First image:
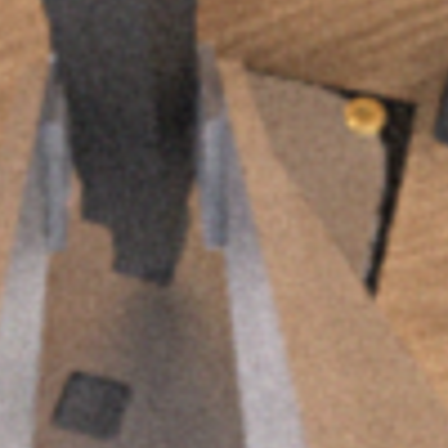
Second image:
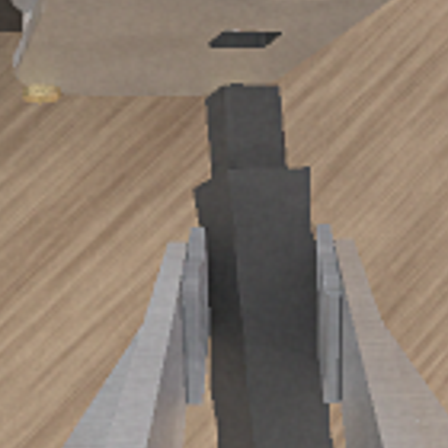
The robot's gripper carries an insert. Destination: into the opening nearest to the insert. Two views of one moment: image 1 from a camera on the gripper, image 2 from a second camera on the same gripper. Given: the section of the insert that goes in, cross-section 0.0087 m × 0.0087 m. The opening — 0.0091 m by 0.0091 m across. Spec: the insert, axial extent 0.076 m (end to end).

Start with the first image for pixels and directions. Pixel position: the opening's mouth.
(149, 253)
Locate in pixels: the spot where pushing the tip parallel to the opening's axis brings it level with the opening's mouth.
(154, 272)
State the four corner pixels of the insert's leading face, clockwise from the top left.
(134, 208), (191, 222), (170, 271), (113, 255)
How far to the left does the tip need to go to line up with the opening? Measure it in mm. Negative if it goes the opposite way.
0.6
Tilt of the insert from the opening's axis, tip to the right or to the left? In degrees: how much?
2 degrees right
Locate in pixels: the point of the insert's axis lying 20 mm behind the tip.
(141, 149)
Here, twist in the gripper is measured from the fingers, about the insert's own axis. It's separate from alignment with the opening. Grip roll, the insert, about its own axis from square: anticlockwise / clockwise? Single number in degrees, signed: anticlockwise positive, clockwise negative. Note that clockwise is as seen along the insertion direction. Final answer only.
-21
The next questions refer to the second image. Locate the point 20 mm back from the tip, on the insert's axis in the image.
(254, 232)
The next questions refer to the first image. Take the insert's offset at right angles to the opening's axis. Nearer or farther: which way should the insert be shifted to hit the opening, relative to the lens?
Farther
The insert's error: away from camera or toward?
Toward the camera.
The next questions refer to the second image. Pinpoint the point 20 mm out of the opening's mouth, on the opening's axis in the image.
(252, 177)
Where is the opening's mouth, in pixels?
(244, 39)
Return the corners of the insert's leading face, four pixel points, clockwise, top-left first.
(204, 98), (223, 83), (280, 84), (258, 98)
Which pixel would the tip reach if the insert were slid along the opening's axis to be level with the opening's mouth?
(238, 34)
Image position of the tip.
(241, 91)
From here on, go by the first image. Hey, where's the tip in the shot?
(152, 239)
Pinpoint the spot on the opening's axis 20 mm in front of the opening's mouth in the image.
(142, 167)
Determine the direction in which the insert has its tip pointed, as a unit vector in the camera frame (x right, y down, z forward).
[0.09, 0.66, 0.75]
